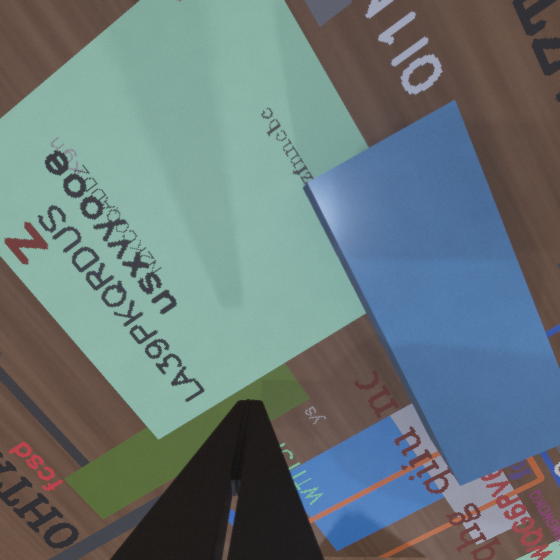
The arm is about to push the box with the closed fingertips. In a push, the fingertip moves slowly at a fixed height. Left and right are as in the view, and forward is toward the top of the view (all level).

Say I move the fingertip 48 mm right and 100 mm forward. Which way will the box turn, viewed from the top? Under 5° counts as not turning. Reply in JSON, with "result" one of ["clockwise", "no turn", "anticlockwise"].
{"result": "clockwise"}
